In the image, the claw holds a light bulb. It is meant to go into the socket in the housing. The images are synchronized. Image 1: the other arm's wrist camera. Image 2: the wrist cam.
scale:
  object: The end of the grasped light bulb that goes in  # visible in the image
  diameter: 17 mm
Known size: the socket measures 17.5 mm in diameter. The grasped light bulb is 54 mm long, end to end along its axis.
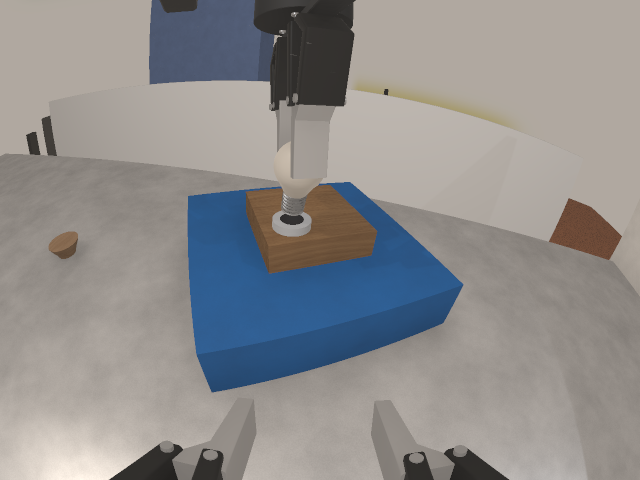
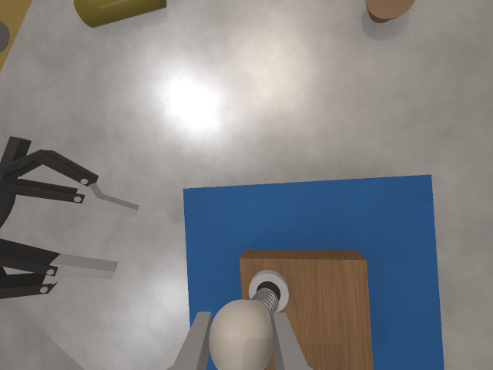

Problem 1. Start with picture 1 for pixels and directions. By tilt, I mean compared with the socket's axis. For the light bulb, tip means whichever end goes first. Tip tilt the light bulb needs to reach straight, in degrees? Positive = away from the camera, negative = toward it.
-15°
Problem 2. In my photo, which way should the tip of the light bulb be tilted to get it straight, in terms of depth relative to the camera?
Toward the camera
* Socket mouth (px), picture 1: x=291, y=218
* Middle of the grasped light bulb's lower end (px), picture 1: x=292, y=208
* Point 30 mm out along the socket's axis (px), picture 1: x=294, y=180
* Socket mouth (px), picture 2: x=268, y=293
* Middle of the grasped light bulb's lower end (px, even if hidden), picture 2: x=267, y=299
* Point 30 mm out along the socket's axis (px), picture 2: x=264, y=320
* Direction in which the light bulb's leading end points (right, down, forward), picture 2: [0.45, -0.01, 0.89]
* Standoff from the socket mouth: 8.6 mm
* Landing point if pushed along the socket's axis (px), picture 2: x=268, y=293
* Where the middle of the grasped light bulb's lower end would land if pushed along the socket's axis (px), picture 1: x=291, y=218
